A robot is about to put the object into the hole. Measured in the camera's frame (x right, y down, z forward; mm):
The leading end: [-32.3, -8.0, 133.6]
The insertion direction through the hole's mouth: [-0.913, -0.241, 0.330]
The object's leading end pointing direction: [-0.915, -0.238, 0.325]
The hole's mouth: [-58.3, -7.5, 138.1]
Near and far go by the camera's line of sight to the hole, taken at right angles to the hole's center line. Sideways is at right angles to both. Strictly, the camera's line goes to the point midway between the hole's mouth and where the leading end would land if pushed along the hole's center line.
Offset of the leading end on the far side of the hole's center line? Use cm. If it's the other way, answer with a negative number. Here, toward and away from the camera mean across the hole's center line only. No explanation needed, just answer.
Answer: +0.4

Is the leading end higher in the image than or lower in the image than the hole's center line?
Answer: Higher

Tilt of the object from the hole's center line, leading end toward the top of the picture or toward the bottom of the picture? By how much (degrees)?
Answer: 0°

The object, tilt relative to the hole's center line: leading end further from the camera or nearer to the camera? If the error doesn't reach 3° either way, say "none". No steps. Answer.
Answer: none
